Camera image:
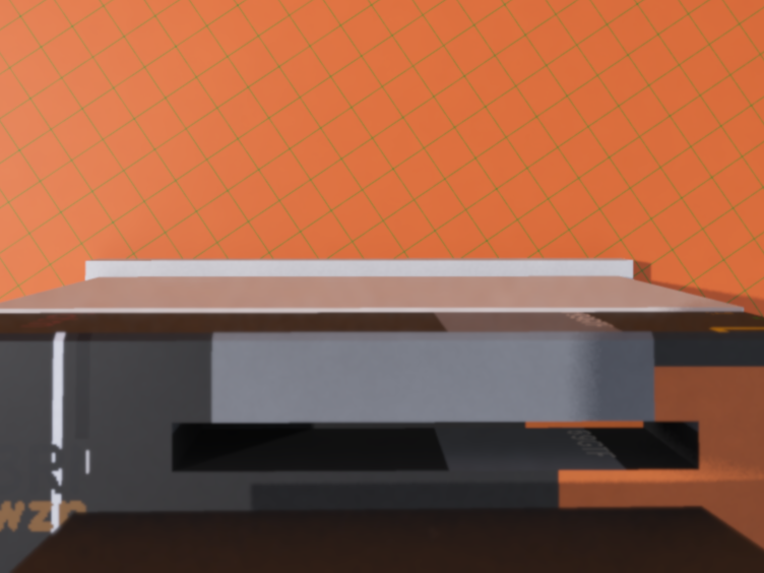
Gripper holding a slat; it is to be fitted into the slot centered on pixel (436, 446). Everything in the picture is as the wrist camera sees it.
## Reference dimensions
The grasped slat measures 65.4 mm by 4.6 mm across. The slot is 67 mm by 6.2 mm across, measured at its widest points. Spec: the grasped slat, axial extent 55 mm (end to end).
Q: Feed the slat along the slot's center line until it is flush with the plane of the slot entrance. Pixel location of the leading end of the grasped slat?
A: (384, 474)
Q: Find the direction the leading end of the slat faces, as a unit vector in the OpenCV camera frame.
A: [-0.03, 0.09, 1.00]
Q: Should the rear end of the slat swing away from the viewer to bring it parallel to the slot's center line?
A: Yes
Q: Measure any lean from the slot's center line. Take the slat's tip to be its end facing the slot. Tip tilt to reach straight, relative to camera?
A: 3.0° toward the camera.
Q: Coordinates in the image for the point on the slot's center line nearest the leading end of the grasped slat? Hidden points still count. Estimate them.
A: (453, 497)
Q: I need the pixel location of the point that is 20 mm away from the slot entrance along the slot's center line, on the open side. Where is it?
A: (453, 497)
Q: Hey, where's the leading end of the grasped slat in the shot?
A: (390, 531)
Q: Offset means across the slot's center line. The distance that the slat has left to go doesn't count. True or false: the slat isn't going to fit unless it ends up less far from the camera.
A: True
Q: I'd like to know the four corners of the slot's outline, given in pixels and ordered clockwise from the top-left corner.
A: (171, 422), (698, 420), (699, 469), (171, 472)
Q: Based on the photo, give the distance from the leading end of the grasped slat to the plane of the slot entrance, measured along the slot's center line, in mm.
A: 19.8
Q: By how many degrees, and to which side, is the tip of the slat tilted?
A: 1.5° to the left
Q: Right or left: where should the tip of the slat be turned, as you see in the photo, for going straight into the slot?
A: right
